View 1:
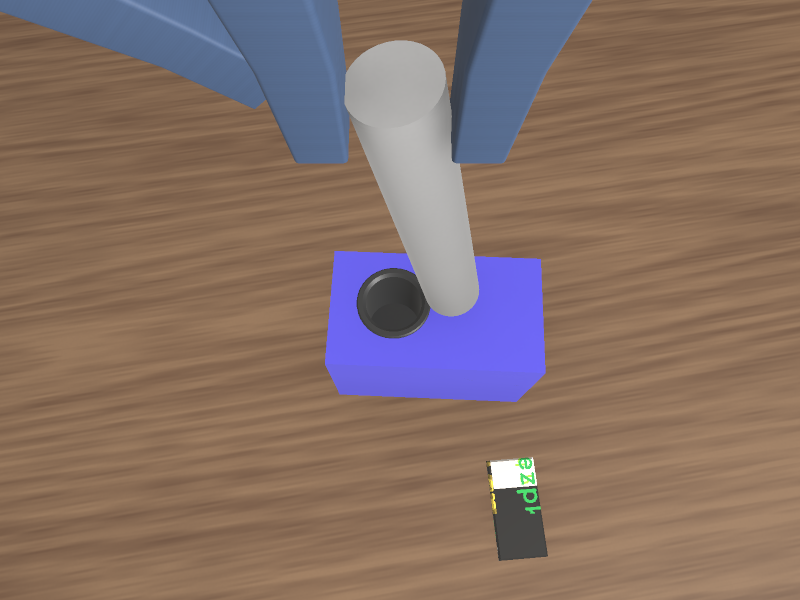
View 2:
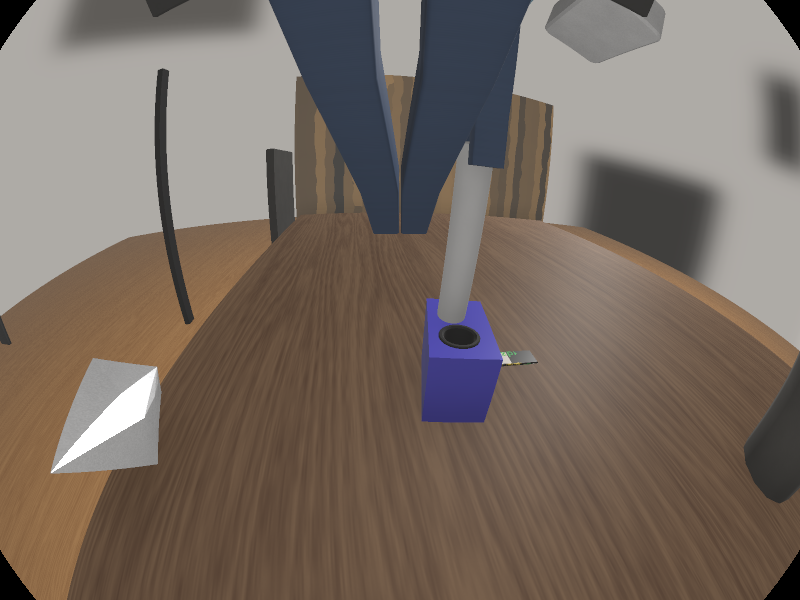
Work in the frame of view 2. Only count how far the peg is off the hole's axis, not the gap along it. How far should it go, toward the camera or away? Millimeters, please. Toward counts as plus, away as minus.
+16.3 mm
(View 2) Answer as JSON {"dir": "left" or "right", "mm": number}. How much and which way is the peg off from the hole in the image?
{"dir": "left", "mm": 6.2}
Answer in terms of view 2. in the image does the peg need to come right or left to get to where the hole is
right
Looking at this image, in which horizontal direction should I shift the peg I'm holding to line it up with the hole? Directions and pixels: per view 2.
To the right.
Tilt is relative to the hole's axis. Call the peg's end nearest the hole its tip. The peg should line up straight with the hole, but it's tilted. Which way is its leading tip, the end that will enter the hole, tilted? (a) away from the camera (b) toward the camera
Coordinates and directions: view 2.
a
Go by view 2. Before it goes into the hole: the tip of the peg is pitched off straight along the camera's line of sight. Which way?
Away from the lens
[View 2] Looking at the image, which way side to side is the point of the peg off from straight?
Left
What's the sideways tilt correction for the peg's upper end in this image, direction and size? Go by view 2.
Left, 3°
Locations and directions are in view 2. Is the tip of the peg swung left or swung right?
It's swung left.
